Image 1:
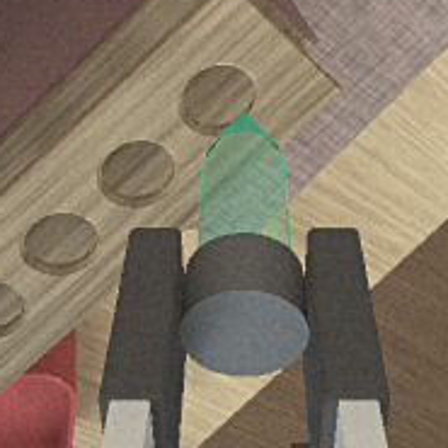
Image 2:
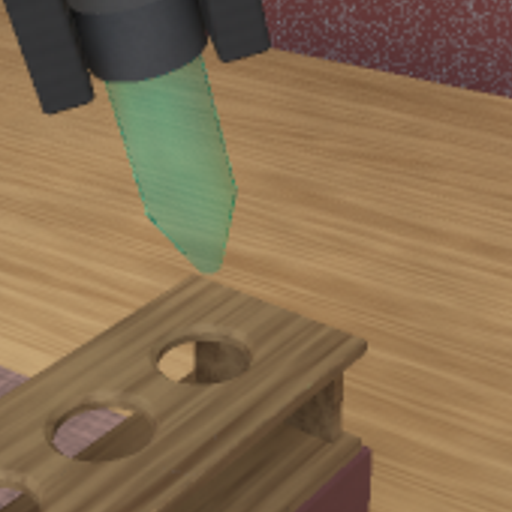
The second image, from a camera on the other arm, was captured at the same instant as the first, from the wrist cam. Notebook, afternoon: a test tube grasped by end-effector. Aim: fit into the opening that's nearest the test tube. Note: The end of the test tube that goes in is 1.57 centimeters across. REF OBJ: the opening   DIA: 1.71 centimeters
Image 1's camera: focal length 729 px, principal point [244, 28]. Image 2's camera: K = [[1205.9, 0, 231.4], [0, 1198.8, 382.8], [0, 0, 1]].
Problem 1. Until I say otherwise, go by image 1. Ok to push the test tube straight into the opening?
Not yet. Swing the test tube's back end 12° to the right, pivoting on its leading end. Move the test tube 3.4 mm to the left and 3.1 mm away from the viewer. Then push it straight in.
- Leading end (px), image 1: [244, 120]
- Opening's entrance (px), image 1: [220, 100]
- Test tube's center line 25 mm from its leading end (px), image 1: [244, 204]
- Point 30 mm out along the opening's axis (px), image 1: [248, 181]
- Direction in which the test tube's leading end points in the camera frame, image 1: [0.00, -0.48, 0.87]
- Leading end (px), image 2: [210, 267]
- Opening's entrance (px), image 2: [203, 353]
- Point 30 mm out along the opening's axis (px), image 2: [197, 203]
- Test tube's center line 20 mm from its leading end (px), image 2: [182, 170]
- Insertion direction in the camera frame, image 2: [0.02, 0.81, 0.58]
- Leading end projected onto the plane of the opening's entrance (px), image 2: [213, 339]
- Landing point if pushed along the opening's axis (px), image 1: [230, 84]
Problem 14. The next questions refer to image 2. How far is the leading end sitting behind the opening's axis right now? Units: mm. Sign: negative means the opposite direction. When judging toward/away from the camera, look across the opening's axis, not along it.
+4.2
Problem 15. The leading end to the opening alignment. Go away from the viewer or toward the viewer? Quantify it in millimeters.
Toward, 4.2 mm
